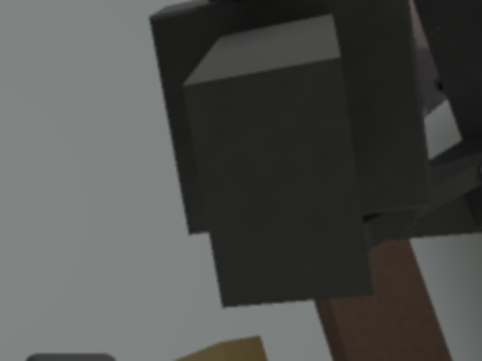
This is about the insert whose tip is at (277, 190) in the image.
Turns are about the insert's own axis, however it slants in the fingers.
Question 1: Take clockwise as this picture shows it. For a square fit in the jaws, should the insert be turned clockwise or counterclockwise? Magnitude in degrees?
counterclockwise, 11°
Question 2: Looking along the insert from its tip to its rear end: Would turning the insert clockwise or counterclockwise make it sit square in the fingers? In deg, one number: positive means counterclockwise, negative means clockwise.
+11
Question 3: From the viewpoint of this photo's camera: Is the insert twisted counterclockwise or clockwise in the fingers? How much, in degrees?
clockwise, 11°
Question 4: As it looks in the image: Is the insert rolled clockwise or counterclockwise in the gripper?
clockwise
